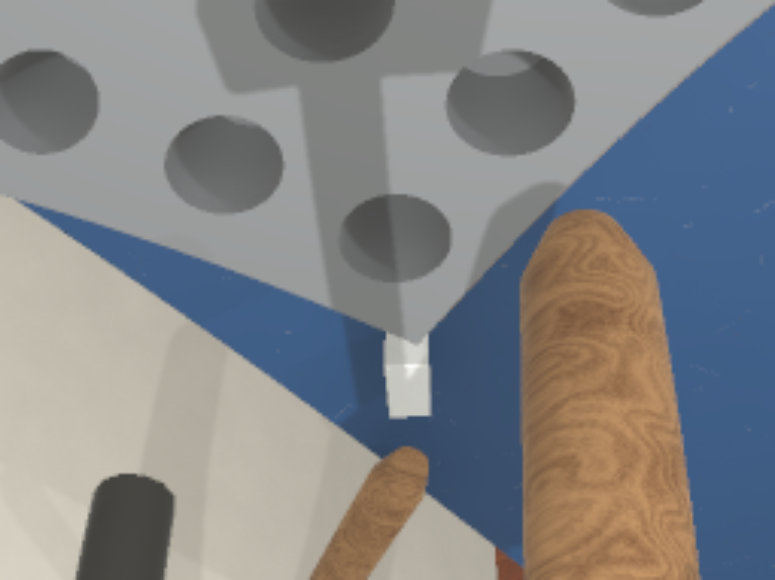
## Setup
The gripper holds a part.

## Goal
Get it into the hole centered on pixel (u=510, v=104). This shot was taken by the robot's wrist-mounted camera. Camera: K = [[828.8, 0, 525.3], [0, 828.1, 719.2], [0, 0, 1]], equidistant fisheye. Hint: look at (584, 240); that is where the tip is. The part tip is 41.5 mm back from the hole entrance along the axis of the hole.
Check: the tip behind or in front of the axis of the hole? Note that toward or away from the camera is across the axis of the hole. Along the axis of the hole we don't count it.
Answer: Behind

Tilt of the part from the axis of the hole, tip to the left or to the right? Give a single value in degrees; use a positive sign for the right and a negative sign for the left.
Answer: 4

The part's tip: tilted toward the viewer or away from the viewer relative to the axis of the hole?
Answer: Toward

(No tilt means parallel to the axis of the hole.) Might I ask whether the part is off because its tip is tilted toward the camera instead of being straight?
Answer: Yes

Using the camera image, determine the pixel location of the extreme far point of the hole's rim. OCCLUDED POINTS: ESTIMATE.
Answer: (521, 154)

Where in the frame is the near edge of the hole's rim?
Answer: (498, 51)

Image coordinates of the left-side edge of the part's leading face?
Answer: (544, 244)

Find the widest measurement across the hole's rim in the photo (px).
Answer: 129 px

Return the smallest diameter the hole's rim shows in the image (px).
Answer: 105 px

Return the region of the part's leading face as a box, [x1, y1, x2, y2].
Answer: [543, 209, 623, 269]

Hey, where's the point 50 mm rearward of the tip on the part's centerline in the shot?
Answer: (599, 415)

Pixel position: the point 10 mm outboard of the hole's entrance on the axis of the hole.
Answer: (513, 122)

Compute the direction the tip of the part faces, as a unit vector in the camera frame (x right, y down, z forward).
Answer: [-0.01, -0.95, 0.33]

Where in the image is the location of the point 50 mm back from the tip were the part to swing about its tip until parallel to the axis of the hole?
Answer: (619, 407)

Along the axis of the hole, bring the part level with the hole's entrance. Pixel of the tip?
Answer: (562, 148)
